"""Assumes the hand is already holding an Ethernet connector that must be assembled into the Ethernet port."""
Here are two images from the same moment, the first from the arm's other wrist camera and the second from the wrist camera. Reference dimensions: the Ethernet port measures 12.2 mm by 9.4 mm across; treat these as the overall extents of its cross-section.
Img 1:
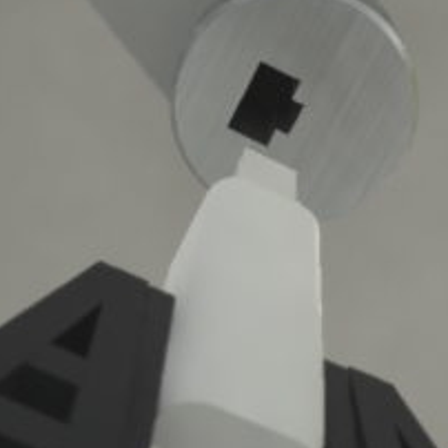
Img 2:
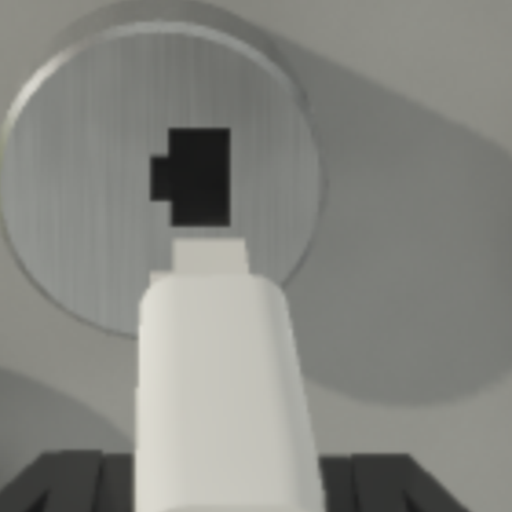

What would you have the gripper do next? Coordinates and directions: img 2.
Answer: It's lined up and straight, so guide it straight in.
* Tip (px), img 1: (250, 199)
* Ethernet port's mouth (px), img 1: (263, 104)
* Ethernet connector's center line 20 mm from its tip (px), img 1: (239, 274)
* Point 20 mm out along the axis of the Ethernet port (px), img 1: (257, 145)
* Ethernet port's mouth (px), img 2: (199, 177)
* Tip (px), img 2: (208, 296)
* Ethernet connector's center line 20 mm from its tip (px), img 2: (215, 382)
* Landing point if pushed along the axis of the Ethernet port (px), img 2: (199, 176)
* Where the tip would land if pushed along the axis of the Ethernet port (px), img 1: (263, 105)
